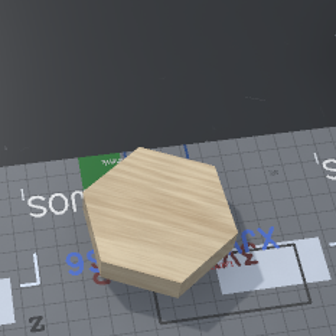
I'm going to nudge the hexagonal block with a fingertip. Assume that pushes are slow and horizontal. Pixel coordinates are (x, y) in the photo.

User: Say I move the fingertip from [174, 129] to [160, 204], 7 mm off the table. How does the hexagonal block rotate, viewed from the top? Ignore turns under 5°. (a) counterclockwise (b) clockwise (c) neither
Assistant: c
